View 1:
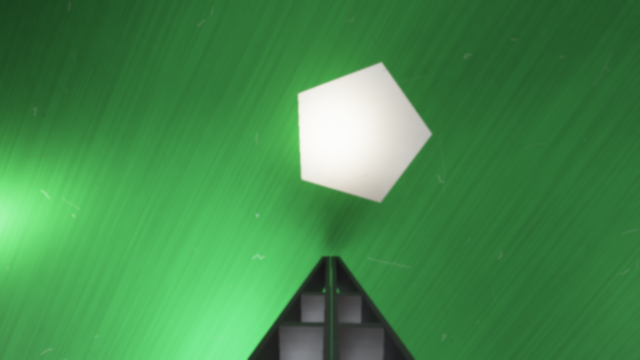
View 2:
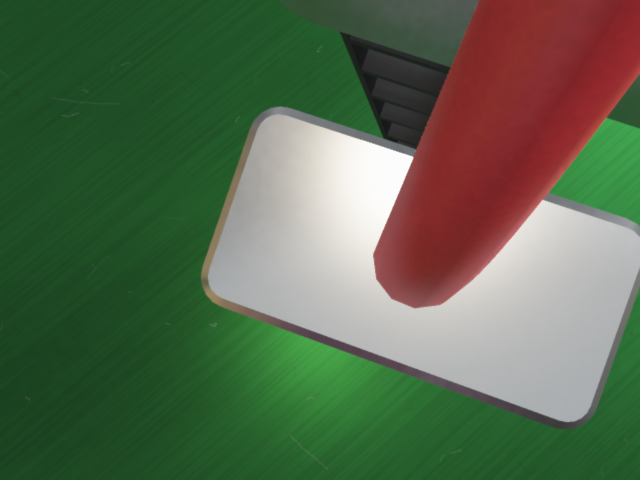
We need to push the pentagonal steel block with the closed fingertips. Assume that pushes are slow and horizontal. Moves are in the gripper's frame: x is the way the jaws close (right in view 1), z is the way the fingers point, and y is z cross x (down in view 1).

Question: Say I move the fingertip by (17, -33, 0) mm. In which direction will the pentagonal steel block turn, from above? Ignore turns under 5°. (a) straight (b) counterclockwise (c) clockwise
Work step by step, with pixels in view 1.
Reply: The push goes from (330, 270) to (381, 179).
In view 1, it goes mostly up.
The center of mass is at (354, 135).
The push's line passes right of the center of mass.
Pushing up, right of the center of mass, turns it counterclockwise.
Answer: b
